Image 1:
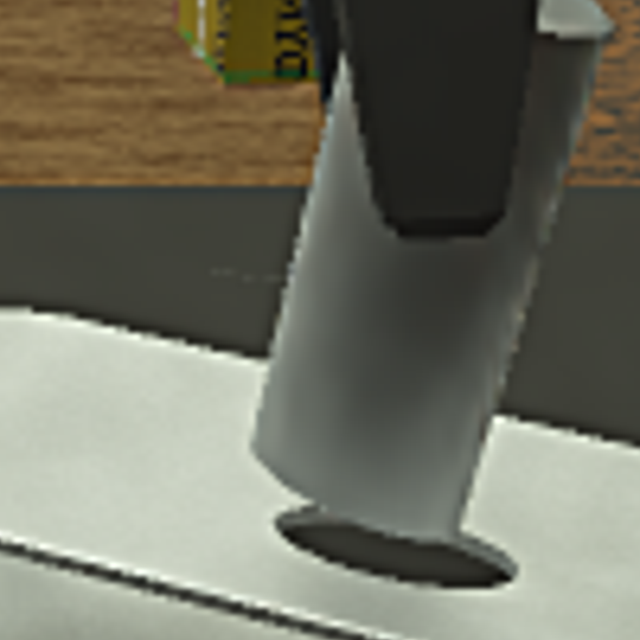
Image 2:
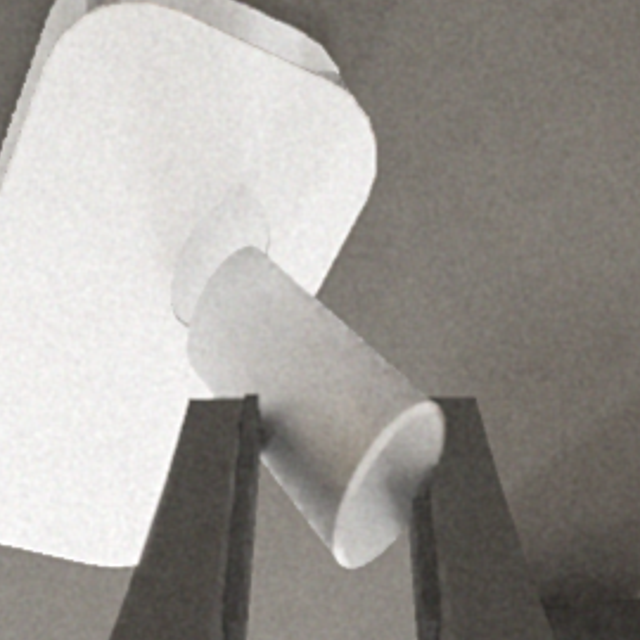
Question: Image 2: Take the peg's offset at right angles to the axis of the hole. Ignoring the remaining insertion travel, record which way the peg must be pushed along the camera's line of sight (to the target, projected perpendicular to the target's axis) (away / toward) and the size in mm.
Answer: Toward, 4 mm
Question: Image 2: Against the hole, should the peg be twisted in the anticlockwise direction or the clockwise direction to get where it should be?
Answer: anticlockwise
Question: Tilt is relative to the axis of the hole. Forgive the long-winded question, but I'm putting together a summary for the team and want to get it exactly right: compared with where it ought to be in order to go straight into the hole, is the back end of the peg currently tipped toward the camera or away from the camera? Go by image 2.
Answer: Toward
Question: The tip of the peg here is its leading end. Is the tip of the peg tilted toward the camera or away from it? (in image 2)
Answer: away
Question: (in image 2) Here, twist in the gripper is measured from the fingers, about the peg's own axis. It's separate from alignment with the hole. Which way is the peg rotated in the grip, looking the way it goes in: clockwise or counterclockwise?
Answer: clockwise
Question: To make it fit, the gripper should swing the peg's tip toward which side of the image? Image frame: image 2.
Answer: Right
